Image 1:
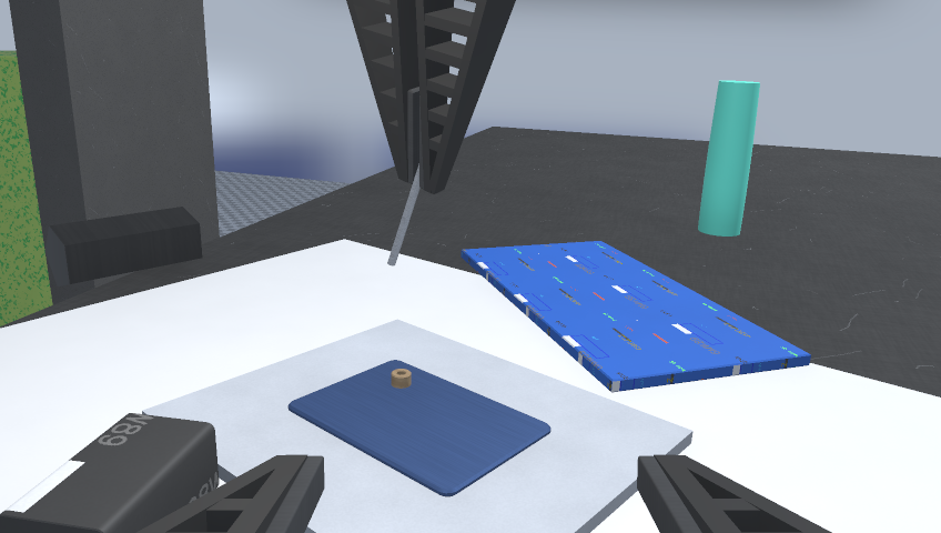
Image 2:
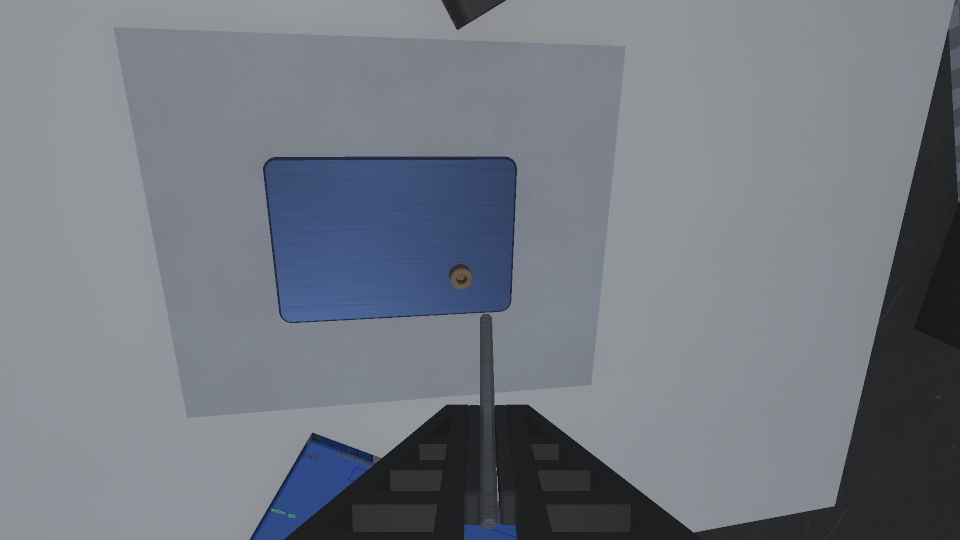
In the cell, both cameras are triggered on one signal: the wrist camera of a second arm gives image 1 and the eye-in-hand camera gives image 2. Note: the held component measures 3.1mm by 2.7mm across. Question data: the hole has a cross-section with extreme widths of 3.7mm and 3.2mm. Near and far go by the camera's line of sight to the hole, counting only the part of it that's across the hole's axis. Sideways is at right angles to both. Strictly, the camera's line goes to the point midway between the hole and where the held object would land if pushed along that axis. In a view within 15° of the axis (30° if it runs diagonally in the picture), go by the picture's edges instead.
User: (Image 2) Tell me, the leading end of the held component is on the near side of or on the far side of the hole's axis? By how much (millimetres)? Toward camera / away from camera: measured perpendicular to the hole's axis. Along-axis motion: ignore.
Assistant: Near side, 5 mm
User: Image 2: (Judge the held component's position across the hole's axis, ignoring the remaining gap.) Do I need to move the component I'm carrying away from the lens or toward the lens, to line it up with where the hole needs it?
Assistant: I need to move it away from the lens.
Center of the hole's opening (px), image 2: (461, 279)
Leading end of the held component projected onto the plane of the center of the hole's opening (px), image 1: (390, 377)
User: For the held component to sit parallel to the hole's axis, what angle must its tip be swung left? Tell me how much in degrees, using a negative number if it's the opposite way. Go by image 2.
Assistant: 14.5
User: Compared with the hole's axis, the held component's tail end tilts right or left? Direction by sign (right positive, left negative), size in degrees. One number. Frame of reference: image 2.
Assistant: -14.5
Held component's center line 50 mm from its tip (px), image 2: (488, 495)
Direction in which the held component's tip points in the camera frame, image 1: [-0.32, 0.92, 0.21]
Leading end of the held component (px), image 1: (391, 264)
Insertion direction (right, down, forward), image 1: [-0.03, 0.95, 0.30]
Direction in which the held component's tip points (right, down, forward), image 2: [0.00, -0.55, 0.84]
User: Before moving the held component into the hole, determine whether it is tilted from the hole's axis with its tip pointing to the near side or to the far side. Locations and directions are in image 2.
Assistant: Near side
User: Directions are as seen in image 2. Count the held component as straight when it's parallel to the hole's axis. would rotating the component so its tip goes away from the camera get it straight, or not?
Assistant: yes
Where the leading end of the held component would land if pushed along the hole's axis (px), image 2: (461, 263)
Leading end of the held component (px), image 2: (486, 317)
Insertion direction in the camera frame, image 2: [-0.18, -0.32, 0.93]
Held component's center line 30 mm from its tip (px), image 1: (416, 184)
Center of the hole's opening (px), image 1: (401, 372)
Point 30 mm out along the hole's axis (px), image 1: (401, 297)
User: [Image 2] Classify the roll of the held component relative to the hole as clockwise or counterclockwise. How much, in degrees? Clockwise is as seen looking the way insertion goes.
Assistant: Unclear from this view: probably between 18.0° clockwise and 10.0° counterclockwise. I'd look again from closer, or from another side.
